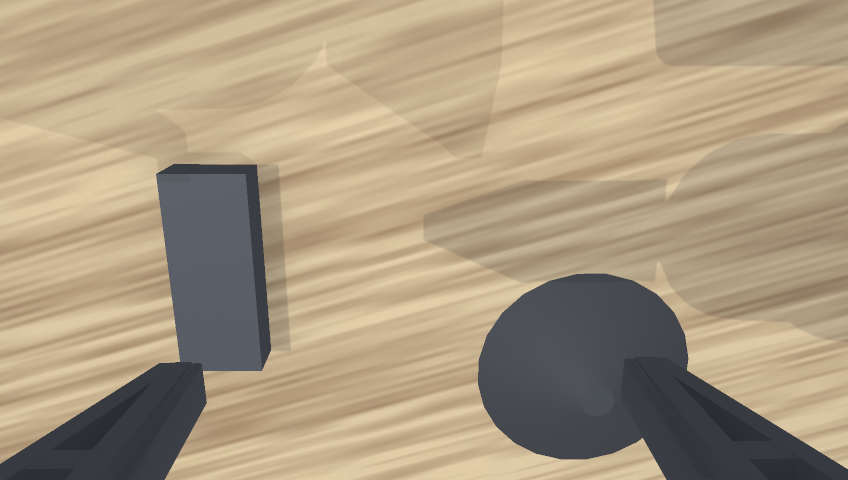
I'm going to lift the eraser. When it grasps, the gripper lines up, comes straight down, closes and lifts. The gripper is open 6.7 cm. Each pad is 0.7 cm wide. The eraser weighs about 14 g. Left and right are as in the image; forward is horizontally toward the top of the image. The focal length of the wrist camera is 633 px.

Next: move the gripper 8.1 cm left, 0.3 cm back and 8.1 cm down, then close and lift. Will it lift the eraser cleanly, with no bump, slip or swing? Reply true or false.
false
